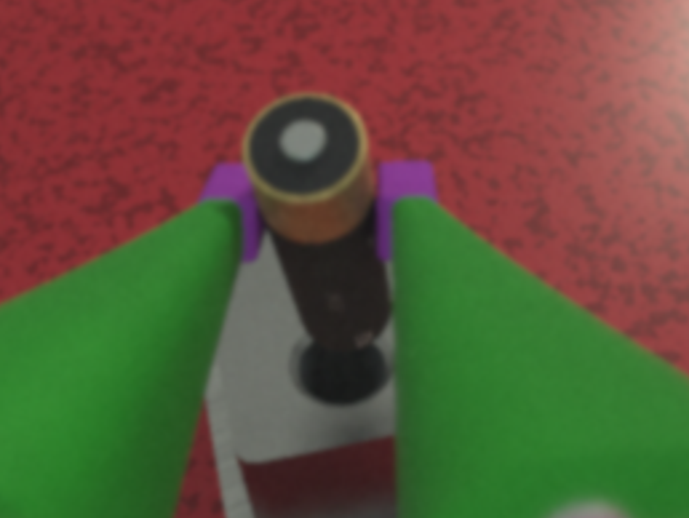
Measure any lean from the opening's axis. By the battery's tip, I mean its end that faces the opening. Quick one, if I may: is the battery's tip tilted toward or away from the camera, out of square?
Away
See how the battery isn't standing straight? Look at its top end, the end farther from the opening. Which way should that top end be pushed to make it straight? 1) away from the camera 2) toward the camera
1
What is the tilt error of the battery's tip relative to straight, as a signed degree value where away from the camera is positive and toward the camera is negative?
+13°
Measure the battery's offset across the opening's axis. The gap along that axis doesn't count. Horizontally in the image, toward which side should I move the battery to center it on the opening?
The left.
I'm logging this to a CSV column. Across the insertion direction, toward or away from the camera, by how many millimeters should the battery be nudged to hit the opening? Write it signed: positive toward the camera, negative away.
-2.9
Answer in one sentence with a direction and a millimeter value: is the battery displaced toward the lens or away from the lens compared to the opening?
It is displaced 2.9 mm toward the lens.
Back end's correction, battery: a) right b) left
a
